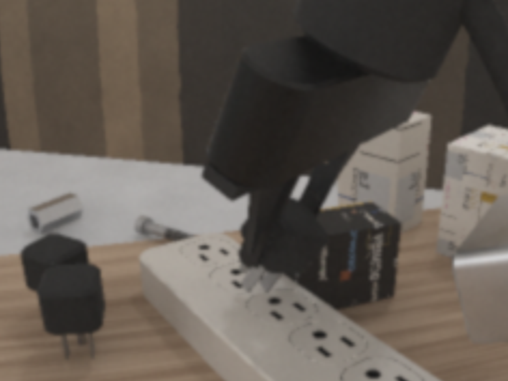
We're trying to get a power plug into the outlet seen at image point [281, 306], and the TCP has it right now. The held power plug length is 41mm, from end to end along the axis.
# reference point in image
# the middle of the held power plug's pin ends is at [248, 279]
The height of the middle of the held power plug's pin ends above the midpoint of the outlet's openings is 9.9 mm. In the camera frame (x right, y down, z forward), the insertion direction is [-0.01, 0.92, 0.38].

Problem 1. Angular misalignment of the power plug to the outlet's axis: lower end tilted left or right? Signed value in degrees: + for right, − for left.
-34

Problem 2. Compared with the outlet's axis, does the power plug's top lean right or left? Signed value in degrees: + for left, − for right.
-34

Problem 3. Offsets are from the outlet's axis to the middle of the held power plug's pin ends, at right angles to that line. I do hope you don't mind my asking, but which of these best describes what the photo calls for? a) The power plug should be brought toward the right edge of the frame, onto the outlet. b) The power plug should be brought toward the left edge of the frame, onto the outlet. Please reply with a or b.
a

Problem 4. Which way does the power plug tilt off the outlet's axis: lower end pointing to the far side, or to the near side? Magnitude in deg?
6° to the far side

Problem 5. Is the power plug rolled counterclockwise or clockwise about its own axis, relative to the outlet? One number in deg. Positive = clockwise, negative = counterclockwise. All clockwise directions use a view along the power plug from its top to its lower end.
-5

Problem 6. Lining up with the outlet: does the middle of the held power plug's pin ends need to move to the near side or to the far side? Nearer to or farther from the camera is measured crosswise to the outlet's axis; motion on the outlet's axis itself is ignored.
near side

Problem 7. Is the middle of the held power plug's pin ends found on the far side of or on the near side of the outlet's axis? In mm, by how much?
8 mm to the far side
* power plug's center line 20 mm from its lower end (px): [272, 249]
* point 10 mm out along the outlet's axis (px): [281, 287]
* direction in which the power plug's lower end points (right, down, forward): [-0.56, 0.73, 0.39]
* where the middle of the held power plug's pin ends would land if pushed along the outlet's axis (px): [248, 297]
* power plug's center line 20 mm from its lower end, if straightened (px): [247, 241]
